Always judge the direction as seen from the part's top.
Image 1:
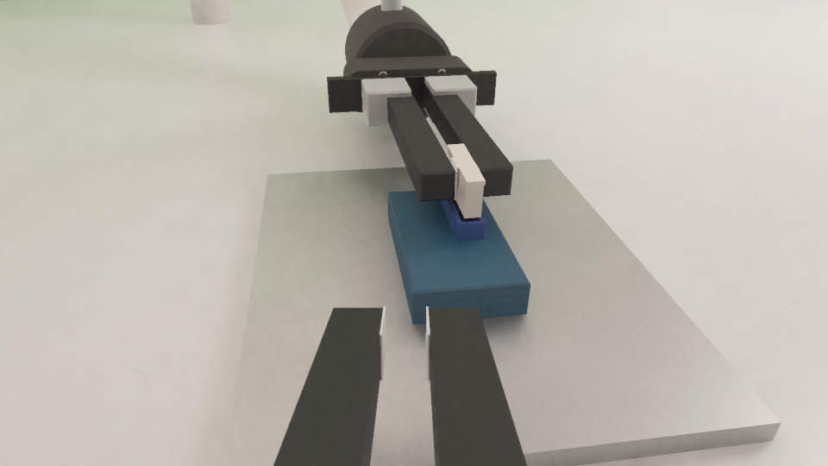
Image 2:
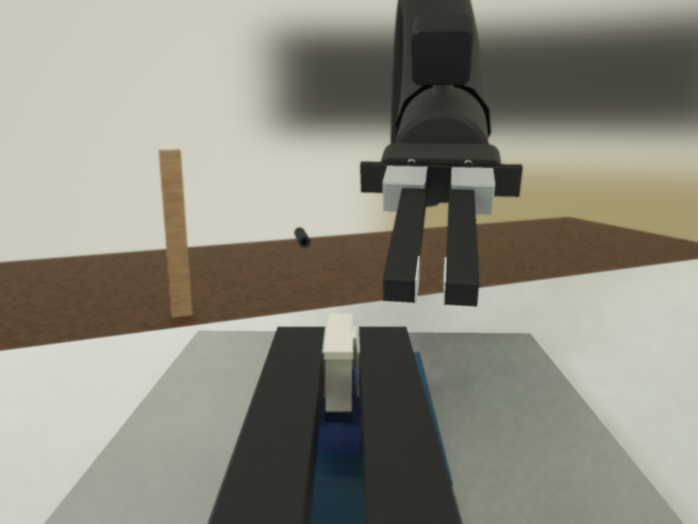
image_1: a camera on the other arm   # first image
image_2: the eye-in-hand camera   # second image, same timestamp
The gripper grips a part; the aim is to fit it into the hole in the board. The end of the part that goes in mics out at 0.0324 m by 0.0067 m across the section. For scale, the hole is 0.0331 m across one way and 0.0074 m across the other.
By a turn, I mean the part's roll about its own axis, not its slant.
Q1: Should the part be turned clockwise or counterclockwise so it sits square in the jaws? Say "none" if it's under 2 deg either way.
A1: none
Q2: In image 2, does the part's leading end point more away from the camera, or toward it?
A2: away
